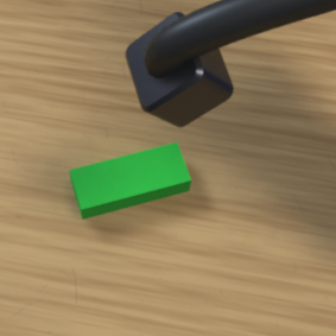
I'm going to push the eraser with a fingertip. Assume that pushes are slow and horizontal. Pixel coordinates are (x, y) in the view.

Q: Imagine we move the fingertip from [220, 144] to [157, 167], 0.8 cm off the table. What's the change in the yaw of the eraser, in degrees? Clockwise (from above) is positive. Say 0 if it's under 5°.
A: 0
